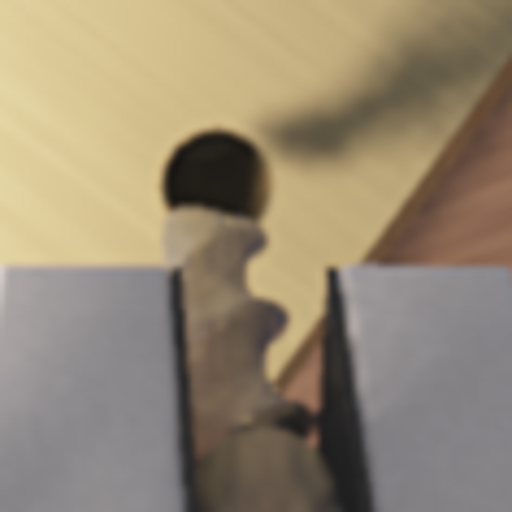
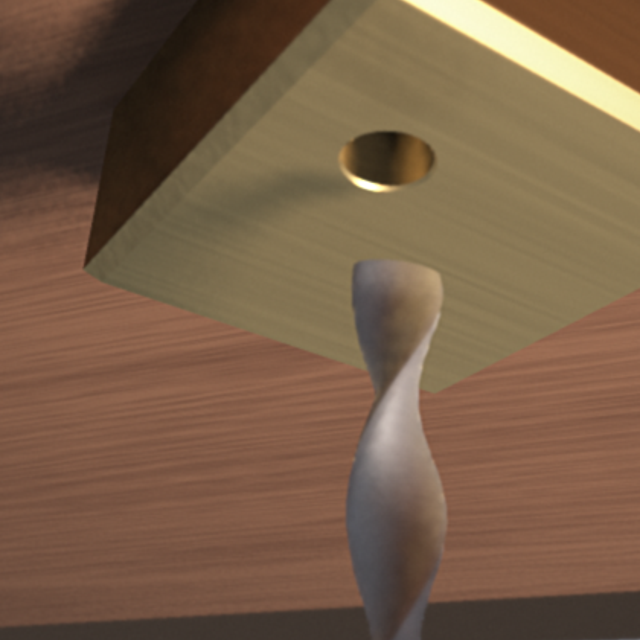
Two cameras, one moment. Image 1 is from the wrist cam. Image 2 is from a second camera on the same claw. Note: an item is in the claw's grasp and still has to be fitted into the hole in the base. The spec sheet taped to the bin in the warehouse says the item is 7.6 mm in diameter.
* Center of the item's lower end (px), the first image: (213, 236)
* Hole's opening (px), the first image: (217, 186)
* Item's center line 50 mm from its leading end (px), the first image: (261, 489)
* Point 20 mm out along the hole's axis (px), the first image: (237, 266)
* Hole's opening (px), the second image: (387, 162)
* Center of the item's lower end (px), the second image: (397, 271)
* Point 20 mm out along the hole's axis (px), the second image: (381, 361)
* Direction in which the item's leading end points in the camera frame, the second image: [0.02, -0.89, 0.45]
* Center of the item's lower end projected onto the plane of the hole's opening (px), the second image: (399, 159)
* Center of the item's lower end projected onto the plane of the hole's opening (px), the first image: (203, 191)

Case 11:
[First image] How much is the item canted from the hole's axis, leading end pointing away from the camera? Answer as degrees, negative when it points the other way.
2

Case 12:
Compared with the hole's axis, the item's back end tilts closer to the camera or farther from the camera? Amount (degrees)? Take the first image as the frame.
Closer, 2 degrees

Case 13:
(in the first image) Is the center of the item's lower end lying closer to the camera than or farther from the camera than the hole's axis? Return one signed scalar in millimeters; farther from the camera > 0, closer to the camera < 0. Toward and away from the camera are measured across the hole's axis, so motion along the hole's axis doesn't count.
0.1

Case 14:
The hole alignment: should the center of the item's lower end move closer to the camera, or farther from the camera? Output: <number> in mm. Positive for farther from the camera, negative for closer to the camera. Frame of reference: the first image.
-0.1

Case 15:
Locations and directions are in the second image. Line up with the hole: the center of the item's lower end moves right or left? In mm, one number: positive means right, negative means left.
-1.1

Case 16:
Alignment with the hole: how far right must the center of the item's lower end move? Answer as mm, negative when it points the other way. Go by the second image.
-1.1

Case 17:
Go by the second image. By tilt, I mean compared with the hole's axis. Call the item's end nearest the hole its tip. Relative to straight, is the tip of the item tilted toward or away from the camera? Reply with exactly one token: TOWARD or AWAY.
TOWARD

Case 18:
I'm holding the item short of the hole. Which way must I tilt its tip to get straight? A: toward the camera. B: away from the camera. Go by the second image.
B
